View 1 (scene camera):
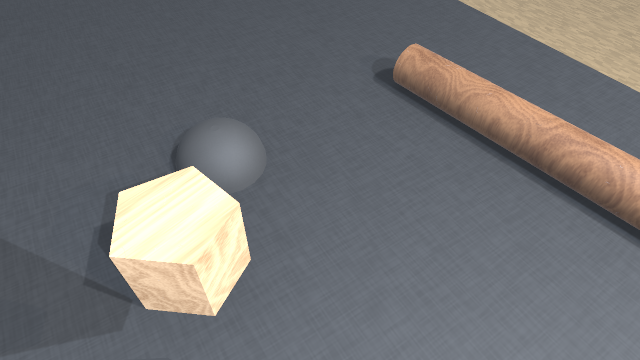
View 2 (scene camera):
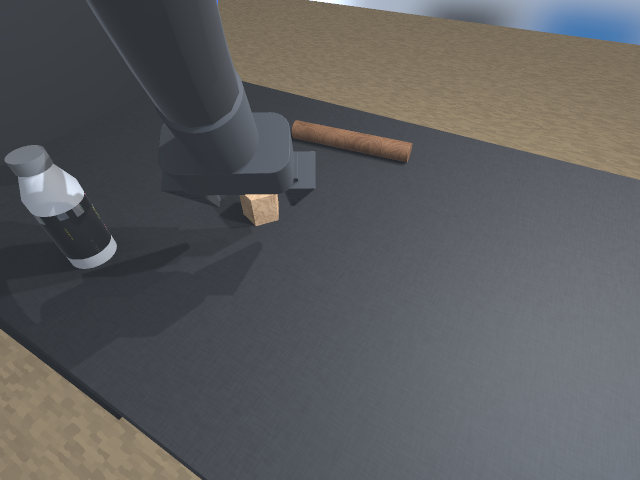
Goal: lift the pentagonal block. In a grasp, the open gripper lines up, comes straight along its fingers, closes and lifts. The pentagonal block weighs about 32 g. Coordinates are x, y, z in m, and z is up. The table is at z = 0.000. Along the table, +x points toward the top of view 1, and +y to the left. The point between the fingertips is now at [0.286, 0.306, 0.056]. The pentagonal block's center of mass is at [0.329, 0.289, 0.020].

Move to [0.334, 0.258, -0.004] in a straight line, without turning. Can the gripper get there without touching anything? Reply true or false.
false
